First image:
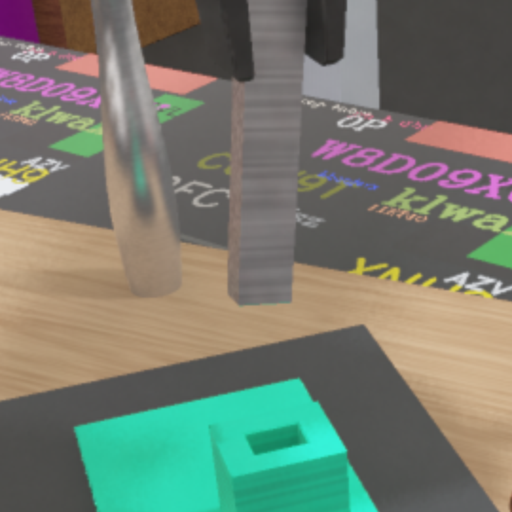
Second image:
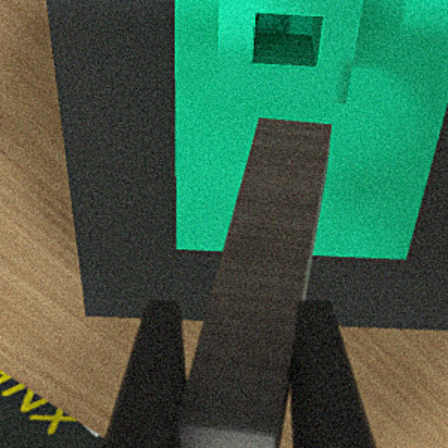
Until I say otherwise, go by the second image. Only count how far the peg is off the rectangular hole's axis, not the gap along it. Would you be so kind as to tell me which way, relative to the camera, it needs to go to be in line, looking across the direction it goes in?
Toward the camera
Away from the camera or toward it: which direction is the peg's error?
Away from the camera.
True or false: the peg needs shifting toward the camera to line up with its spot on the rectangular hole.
True
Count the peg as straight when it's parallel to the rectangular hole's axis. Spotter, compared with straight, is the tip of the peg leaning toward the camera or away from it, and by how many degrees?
Toward the camera, 6°
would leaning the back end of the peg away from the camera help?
no
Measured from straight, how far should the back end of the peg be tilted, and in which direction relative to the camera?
6°, toward the camera
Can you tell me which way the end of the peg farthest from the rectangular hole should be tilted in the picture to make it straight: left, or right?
Right
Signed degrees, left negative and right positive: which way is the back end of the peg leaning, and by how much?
-11°
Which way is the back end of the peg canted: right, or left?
It's canted left.
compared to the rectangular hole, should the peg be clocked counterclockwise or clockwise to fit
clockwise
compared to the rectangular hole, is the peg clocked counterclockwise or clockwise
counterclockwise
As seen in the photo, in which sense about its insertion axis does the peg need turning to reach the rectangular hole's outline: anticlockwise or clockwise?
clockwise
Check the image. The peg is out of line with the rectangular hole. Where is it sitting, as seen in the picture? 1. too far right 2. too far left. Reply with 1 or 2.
2
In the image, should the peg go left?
No
